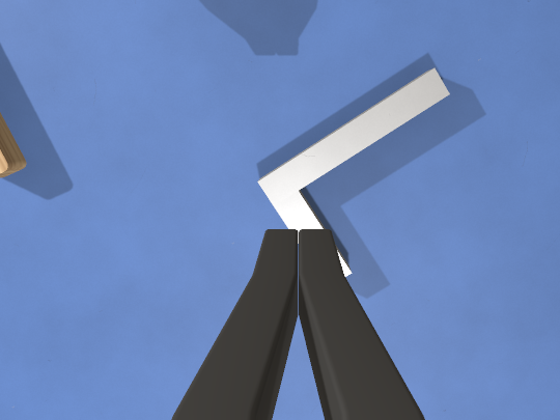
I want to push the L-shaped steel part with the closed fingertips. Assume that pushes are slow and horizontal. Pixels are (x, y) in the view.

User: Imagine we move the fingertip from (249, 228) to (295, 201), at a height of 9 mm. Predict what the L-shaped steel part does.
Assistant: It slides along with almost no turn.
